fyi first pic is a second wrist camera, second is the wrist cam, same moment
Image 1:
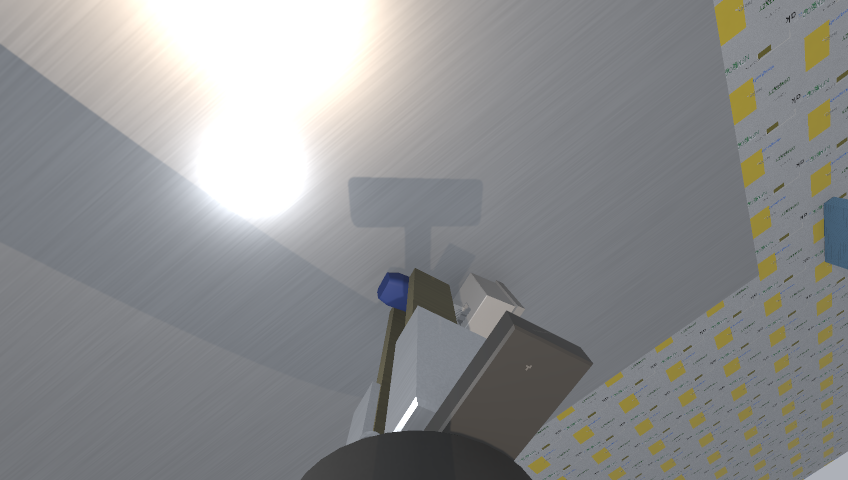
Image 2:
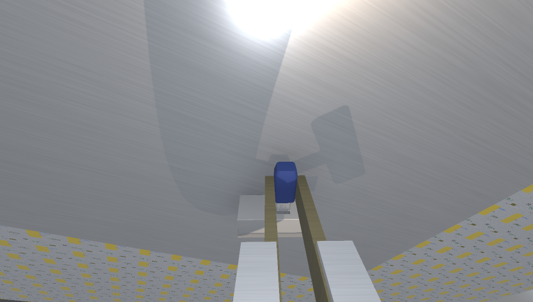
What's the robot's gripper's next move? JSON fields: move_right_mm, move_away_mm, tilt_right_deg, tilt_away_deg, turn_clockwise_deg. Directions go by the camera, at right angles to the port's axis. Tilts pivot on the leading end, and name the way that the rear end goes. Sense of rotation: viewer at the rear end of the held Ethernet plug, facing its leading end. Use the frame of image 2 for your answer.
{"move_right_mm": 0.0, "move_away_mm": 0.0, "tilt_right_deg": 0, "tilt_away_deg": 0, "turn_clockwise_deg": 0}
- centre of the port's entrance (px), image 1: (463, 314)
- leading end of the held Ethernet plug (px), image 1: (458, 312)
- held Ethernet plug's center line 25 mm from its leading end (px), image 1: (422, 299)
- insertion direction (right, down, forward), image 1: [0.85, 0.38, 0.37]
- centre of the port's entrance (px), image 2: (282, 210)
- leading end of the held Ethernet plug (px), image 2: (283, 208)
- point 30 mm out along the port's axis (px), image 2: (284, 188)
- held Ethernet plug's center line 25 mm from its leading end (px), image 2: (284, 189)
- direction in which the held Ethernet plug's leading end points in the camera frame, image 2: [0.01, 0.78, 0.62]
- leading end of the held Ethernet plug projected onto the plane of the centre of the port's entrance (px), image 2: (282, 210)
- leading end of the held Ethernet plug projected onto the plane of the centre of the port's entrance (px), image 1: (463, 314)
